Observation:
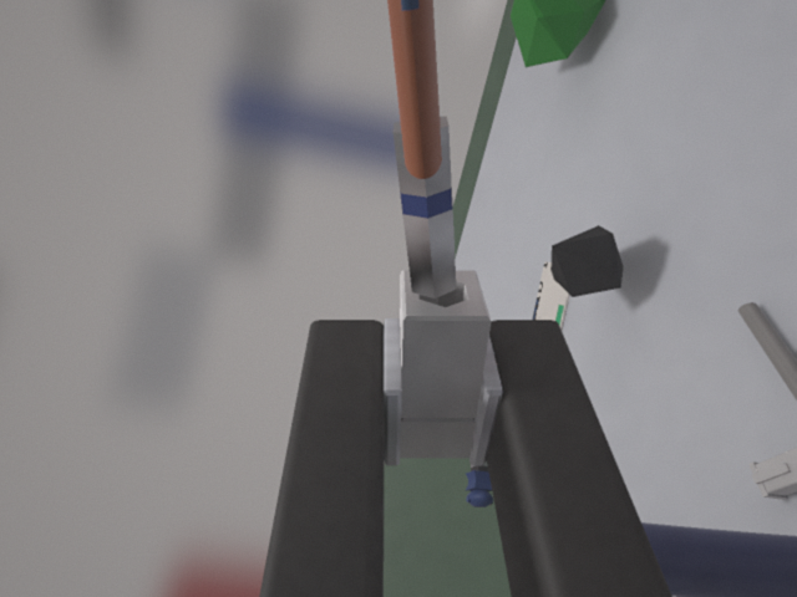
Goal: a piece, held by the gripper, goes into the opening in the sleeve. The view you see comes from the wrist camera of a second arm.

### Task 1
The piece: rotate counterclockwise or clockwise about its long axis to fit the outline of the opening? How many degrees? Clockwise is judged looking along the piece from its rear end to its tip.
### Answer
Counterclockwise, 2.4°

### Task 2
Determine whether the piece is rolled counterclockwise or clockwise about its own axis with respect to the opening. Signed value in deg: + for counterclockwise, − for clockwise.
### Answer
-2.4

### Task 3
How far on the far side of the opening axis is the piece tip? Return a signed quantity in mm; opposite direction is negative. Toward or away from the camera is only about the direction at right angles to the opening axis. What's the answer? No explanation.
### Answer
-2

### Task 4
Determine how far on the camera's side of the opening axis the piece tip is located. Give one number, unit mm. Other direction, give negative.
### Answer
2

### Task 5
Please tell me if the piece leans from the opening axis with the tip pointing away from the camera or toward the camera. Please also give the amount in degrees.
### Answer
Away, 3.4°

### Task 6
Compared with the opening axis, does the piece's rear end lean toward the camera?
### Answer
Yes

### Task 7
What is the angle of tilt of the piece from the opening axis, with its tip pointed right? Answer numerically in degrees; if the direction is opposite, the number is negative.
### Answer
6.8

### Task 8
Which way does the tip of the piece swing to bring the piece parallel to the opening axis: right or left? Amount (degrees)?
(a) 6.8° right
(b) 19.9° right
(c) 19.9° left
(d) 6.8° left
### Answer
d

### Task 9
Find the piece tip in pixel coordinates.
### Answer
(433, 284)

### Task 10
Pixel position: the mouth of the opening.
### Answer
(442, 291)

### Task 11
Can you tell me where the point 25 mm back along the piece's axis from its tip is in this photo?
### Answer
(414, 54)

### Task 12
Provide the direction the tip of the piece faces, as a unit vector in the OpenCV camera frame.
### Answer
[0.12, 0.80, 0.59]

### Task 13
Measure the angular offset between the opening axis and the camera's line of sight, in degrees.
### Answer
56.9°

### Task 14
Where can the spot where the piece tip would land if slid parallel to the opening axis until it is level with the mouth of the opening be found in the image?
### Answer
(432, 299)
